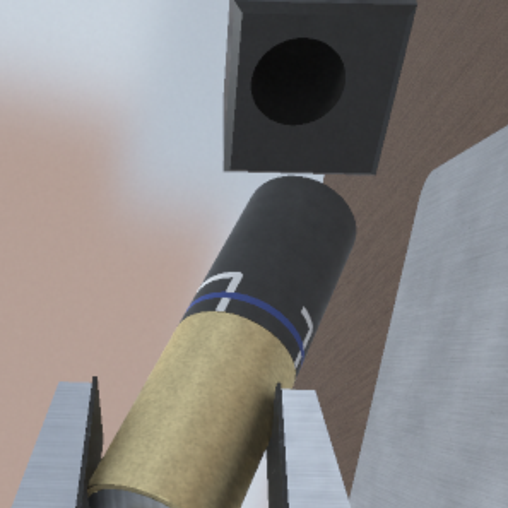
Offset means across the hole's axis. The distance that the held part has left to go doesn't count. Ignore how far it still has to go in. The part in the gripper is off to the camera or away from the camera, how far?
To the camera, 8.3 mm.
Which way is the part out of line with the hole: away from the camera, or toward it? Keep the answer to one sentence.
It is out of line toward the camera.
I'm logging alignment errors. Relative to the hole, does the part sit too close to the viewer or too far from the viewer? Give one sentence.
It sits too close to the viewer.
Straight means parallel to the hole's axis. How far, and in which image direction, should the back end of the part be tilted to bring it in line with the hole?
21° to the right
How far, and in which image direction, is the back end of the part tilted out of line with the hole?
21° to the left
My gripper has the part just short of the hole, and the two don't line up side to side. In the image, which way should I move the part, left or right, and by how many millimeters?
Right, 2.2 mm
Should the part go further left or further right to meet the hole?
right
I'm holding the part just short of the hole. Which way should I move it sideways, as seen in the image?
Right.
